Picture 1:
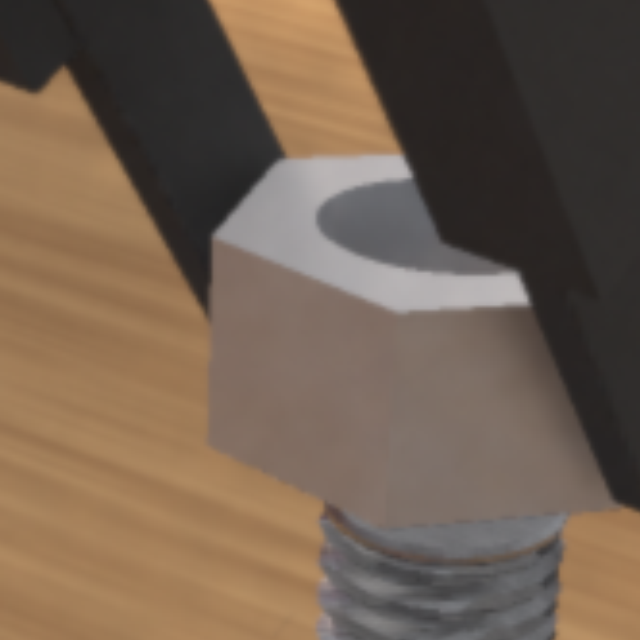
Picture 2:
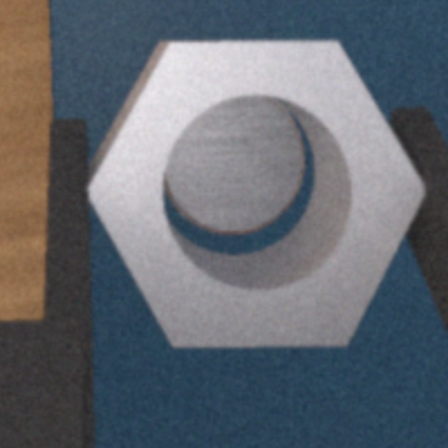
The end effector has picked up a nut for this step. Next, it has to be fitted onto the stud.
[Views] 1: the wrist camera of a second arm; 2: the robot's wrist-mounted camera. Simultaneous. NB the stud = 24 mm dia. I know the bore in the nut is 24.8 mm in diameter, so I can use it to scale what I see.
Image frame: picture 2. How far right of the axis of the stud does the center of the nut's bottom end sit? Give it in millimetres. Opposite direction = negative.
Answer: -0.9
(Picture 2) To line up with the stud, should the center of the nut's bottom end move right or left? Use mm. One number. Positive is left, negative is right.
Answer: -0.9
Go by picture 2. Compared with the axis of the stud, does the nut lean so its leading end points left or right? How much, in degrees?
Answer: 0°
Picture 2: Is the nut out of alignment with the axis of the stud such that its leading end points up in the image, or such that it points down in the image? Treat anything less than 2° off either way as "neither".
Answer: neither
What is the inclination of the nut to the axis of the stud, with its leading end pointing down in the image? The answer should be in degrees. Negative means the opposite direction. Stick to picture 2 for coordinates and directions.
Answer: 0
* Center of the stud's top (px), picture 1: (445, 495)
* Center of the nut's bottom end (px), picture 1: (438, 430)
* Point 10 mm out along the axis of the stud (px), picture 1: (452, 398)
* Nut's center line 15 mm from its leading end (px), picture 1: (448, 280)
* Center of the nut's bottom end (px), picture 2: (233, 170)
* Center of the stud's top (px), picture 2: (232, 160)
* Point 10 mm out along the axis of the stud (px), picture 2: (243, 168)
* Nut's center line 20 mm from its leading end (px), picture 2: (256, 190)
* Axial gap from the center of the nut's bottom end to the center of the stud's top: 6.6 mm
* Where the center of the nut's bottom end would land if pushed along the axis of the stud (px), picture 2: (227, 164)
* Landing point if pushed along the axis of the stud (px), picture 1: (434, 494)
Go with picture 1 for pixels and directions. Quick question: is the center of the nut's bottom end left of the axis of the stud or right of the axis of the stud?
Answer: Left
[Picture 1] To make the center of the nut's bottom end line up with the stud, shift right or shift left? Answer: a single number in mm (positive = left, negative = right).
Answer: -1.1
